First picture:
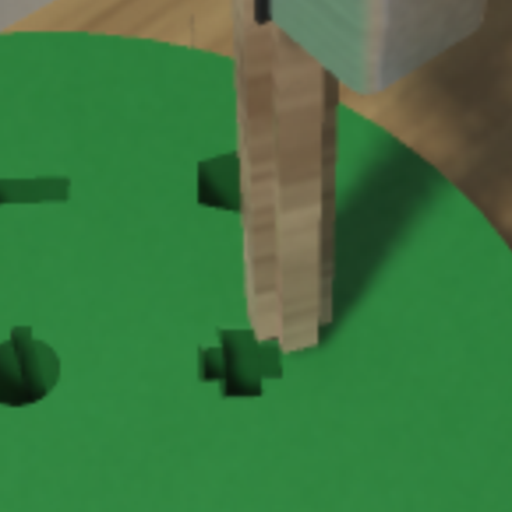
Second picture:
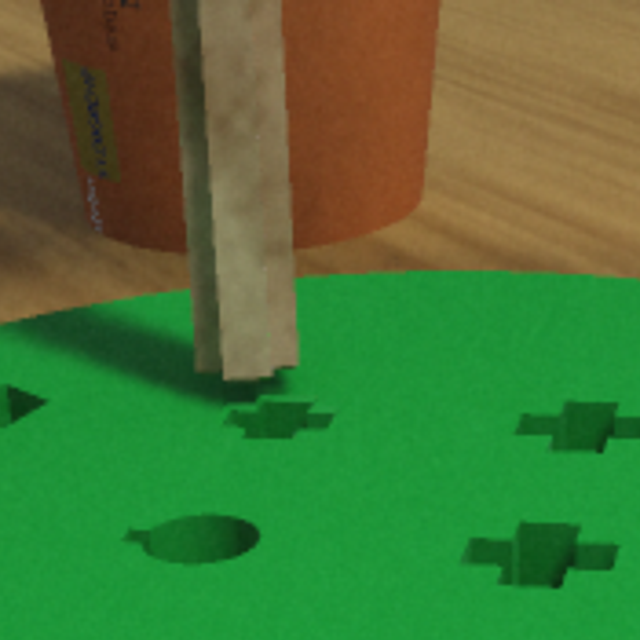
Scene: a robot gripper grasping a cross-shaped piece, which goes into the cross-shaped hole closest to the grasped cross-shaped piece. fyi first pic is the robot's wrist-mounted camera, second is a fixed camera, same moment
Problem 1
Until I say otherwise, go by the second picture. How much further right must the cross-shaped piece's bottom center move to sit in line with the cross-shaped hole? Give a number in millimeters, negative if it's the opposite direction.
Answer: 2.0
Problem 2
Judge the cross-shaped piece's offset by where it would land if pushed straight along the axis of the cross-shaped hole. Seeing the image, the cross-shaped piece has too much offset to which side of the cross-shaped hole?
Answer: The left
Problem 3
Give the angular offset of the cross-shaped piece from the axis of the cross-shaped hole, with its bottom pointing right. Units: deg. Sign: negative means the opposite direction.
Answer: 0
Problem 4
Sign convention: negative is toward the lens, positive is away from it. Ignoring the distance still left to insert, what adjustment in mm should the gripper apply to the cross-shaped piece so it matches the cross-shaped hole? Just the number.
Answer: -6.1
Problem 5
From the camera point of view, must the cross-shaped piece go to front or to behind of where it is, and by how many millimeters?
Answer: To front, 6.1 mm
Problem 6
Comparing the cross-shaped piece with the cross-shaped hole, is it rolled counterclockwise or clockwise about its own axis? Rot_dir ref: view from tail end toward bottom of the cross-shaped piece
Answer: Counterclockwise
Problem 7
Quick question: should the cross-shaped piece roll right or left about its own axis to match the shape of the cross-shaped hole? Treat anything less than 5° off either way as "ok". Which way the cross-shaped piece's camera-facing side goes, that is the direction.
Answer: Left
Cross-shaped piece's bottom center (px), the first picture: (289, 320)
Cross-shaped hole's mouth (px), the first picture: (241, 360)
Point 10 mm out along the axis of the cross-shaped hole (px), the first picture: (238, 309)
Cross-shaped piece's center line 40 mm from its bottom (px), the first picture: (286, 74)
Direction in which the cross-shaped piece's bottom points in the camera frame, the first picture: [-0.01, 0.57, 0.82]
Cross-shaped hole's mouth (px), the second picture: (276, 416)
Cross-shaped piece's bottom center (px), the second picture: (247, 365)
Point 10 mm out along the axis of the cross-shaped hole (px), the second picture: (269, 295)
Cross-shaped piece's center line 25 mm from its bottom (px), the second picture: (228, 53)
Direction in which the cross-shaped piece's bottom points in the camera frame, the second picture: [0.06, 0.85, 0.53]
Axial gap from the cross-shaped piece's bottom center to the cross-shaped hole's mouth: 2.1 mm
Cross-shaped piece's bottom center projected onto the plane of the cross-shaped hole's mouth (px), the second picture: (249, 390)
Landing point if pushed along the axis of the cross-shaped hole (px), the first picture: (289, 330)
